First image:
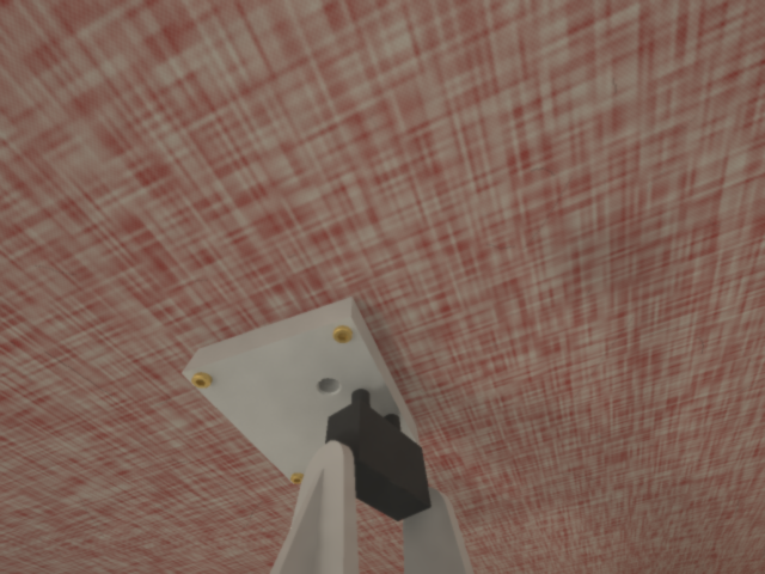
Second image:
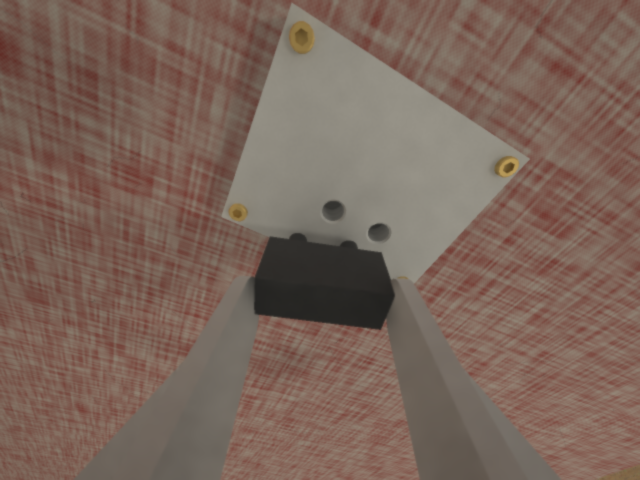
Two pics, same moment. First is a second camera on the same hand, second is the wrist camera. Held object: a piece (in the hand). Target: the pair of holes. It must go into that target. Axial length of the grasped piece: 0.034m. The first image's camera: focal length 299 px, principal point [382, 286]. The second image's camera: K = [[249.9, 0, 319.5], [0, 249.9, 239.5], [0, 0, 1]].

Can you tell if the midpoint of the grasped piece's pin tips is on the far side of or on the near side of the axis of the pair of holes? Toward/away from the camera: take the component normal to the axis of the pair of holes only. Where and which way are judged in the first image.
Far side
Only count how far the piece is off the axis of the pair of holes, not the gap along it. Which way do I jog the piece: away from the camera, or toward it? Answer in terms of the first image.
toward
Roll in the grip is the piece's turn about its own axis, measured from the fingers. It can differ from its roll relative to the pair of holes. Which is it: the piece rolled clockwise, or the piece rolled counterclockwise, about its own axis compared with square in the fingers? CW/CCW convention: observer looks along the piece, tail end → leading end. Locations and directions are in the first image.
Clockwise
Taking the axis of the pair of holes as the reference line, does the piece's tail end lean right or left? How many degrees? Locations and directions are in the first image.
0°
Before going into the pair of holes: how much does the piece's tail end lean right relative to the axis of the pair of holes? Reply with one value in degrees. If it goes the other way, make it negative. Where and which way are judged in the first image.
0
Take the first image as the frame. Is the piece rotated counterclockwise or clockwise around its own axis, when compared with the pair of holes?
Counterclockwise
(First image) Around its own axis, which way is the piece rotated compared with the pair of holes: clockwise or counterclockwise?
Counterclockwise
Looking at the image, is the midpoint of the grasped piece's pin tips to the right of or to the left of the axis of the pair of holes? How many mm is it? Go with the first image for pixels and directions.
15.7 mm right
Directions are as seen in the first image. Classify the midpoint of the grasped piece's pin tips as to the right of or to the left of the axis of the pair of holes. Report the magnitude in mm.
15.7 mm right
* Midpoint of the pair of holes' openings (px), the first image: [339, 402]
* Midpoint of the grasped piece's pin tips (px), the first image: [376, 406]
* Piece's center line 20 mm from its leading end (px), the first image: [378, 452]
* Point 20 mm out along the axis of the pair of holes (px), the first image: [335, 448]
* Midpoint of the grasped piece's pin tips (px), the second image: [323, 243]
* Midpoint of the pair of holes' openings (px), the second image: [356, 223]
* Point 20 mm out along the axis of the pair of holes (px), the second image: [362, 251]
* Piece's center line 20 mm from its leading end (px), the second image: [322, 275]
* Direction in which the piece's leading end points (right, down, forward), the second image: [0.02, -0.52, 0.85]
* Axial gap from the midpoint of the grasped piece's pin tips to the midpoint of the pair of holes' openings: 1.0 mm
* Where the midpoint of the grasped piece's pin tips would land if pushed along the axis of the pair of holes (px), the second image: [323, 242]
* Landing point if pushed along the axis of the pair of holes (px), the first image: [376, 404]
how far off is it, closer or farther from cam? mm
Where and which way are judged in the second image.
farther, 7.4 mm
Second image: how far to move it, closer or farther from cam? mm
closer, 7.4 mm
